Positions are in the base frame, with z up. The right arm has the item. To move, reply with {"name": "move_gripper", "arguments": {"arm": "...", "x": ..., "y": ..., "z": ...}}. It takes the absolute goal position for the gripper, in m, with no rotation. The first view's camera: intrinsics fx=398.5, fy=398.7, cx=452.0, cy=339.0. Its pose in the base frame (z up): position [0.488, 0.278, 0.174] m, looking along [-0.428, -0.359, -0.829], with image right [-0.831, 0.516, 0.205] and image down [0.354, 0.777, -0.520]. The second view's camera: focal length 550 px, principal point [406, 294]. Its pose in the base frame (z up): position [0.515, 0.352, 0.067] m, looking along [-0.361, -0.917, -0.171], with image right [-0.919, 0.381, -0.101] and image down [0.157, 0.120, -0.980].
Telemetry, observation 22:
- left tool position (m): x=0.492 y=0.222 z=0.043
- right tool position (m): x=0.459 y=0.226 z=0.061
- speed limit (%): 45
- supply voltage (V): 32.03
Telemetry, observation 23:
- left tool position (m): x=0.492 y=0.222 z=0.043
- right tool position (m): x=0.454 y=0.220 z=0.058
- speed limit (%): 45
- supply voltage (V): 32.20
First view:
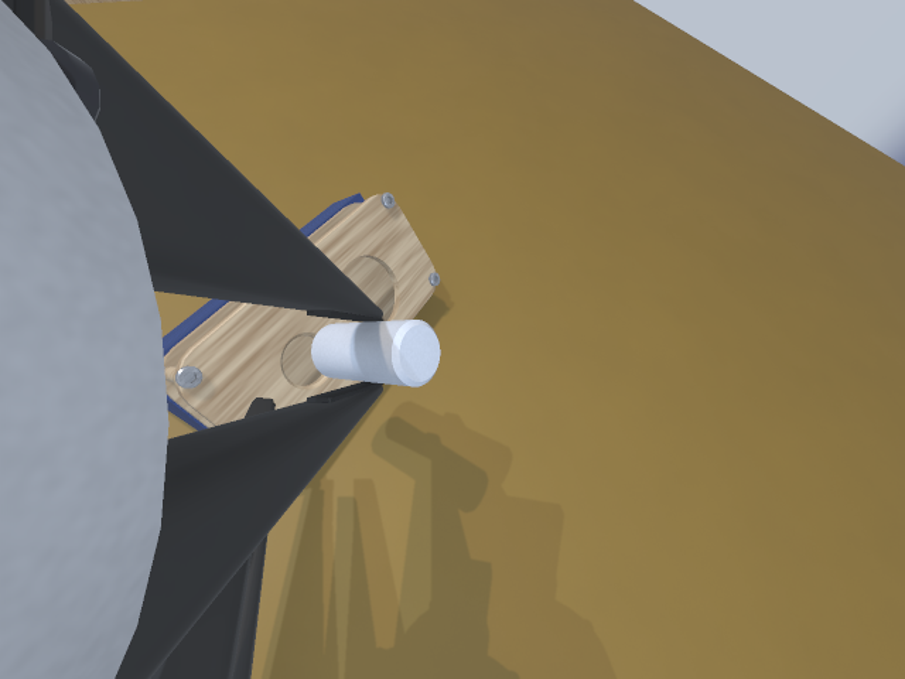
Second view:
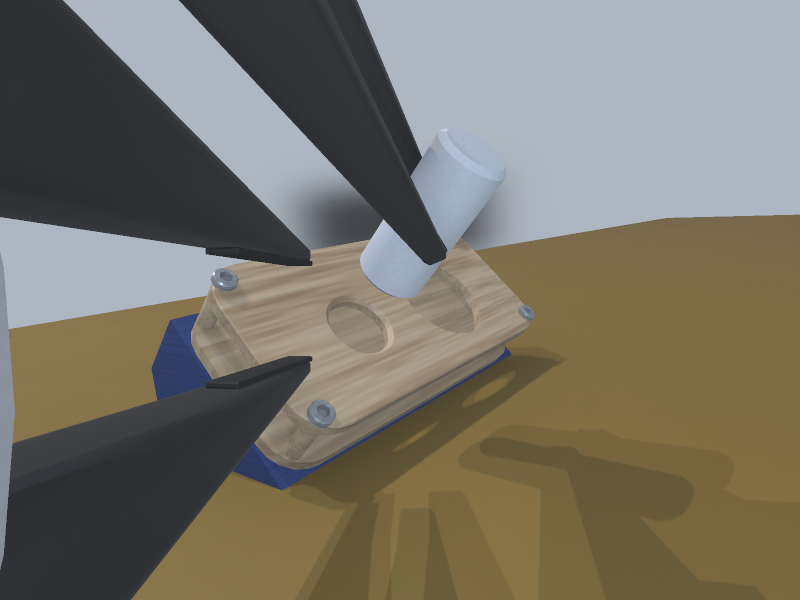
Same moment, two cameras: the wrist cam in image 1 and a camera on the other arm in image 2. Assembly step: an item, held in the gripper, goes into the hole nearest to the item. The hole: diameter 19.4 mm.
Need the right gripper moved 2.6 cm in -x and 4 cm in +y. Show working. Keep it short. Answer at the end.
Now at x=0.454 y=0.220 z=0.058
Move by x=-0.026 y=0.040 z=0.000
x: 0.454 - 0.026 = 0.428
y: 0.220 + 0.040 = 0.260
z: 0.058 + 0.000 = 0.058
=> {"name": "move_gripper", "arguments": {"arm": "right", "x": 0.428, "y": 0.260, "z": 0.058}}
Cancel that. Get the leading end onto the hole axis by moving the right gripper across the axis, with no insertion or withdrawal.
{"name": "move_gripper", "arguments": {"arm": "right", "x": 0.456, "y": 0.223, "z": 0.056}}
